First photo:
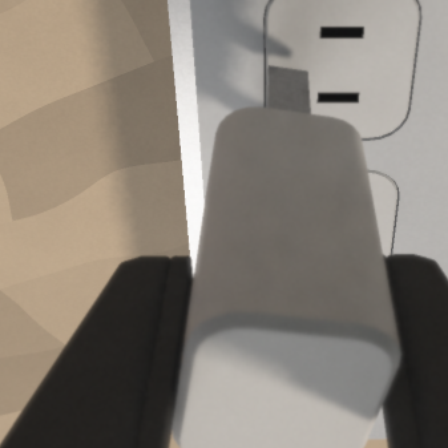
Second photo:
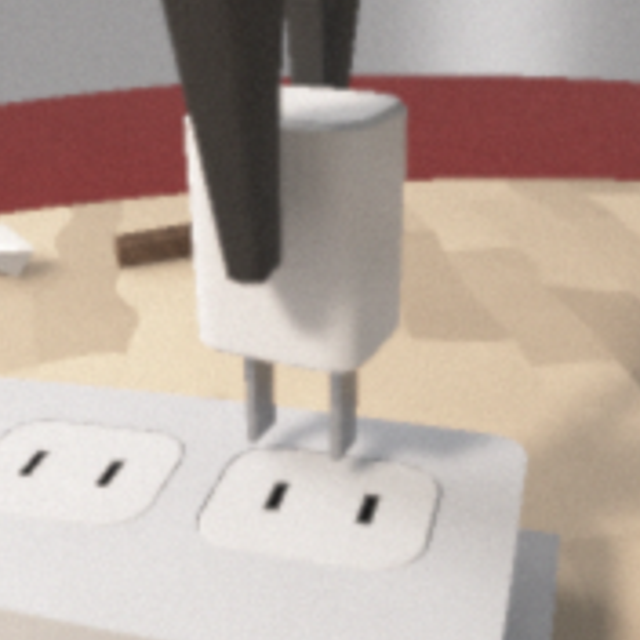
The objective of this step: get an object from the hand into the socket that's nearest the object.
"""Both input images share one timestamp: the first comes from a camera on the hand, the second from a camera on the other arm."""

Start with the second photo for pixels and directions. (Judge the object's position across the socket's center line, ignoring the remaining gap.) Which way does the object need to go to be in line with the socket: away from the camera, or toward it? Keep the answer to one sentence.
It needs to go toward the camera.
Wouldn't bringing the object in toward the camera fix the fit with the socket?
Yes
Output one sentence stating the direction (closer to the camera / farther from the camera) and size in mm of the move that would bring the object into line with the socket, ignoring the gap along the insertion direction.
Move it 10.7 mm closer to the camera.
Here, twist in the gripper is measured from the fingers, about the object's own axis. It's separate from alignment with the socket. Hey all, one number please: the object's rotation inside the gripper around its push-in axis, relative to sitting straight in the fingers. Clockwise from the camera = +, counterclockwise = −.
10°
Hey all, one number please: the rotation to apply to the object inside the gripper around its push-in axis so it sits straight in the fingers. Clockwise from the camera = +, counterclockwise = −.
-10°
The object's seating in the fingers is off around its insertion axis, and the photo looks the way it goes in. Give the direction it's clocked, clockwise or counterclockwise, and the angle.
clockwise, 10°
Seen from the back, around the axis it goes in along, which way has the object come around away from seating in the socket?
Clockwise
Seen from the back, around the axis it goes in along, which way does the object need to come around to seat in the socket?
Counterclockwise
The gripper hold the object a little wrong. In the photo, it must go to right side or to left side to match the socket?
Right side
